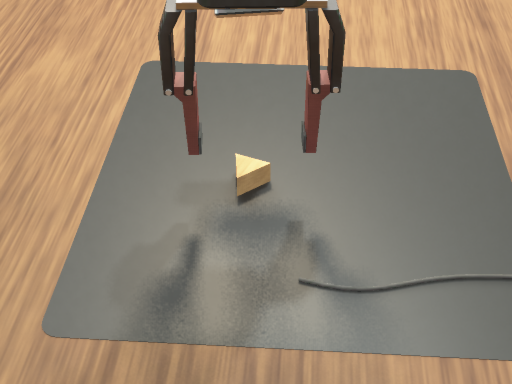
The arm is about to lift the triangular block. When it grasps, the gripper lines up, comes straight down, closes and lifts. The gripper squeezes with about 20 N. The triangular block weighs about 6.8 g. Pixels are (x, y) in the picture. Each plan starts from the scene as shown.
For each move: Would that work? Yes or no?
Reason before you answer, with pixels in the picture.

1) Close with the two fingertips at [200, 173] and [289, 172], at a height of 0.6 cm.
Way in: clear.
The fingers overlap it by 1.4 cm from their tips.
Width at the pads: 3.1 cm
Once gripped, the pads press on it head-on.
Weight: about 6.8 g
Center of mass: [247, 173], 0.6 cm horizontally from the middle of where it's gripped
The pads can hold that.
Answer: Yes

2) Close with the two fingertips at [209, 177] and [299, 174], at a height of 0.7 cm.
Way in: clear.
The fingers overlap it by 1.3 cm from their tips.
Width at the pads: 2.9 cm
Once gripped, the pads press on it head-on.
Weight: about 6.8 g
Center of mass: [247, 173], 0.3 cm horizontally from the middle of where it's gripped
The pads can hold that.
Answer: Yes

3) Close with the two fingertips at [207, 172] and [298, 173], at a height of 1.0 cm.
Way in: clear.
The fingers overlap it by 1.0 cm from their tips.
Width at the pads: 3.0 cm
Once gripped, the pads press on it head-on.
Weight: about 6.8 g
Center of mass: [247, 173], 0.3 cm horizontally from the middle of where it's gripped
The pads can hold that.
Answer: Yes

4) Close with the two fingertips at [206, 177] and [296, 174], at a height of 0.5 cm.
Way in: clear.
The fingers overlap it by 1.5 cm from their tips.
Width at the pads: 2.9 cm
Once gripped, the pads press on it head-on.
Weight: about 6.8 g
Center of mass: [247, 173], 0.4 cm horizontally from the middle of where it's gripped
The pads can hold that.
Answer: Yes

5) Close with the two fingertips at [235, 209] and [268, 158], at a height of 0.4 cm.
Way in: clear.
The fingers overlap it by 1.6 cm from their tips.
Width at the pads: 3.3 cm
Once gripped, the pads press on it head-on.
Weight: about 6.8 g
Center of mass: [247, 173], 0.5 cm horizontally from the middle of where it's gripped
The pads can hold that.
Answer: Yes

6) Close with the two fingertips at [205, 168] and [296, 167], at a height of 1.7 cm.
Way in: clear.
The fingers overlap it by 0.4 cm from their tips.
Width at the pads: 3.0 cm
Once gripped, the pads press on it head-on.
Weight: about 6.8 g
Center of mass: [247, 173], 0.2 cm horizontally from the middle of where it's gripped
The pads can hold that.
Answer: Yes
